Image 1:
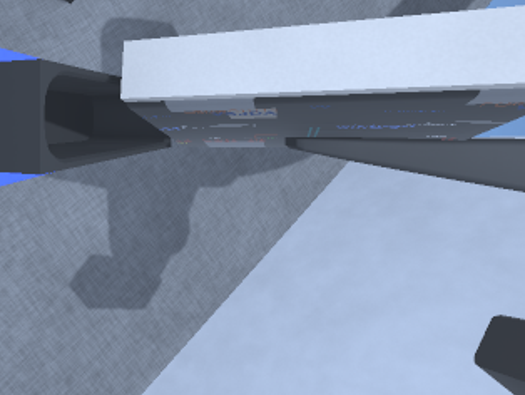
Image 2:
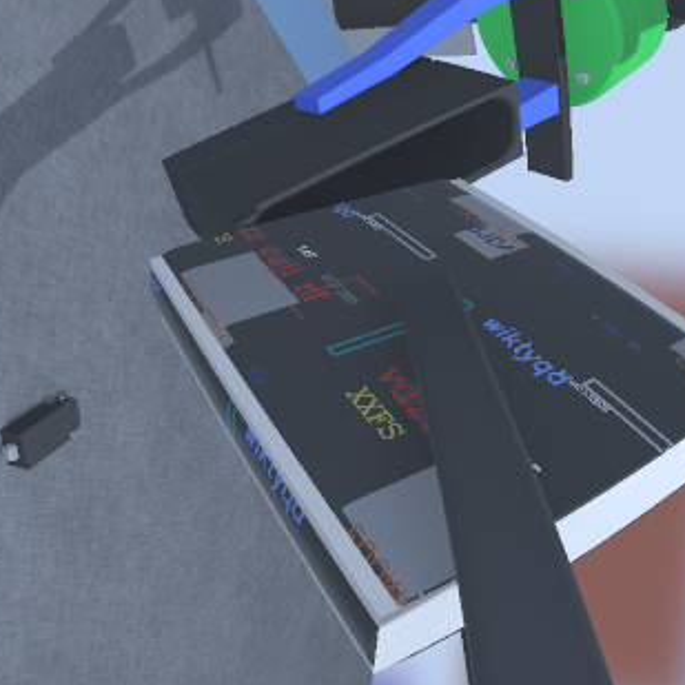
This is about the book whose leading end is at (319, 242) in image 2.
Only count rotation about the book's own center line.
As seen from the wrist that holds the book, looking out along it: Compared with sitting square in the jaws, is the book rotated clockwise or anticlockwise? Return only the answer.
clockwise
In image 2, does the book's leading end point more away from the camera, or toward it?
away
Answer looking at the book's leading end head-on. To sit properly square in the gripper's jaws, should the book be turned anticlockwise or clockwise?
clockwise
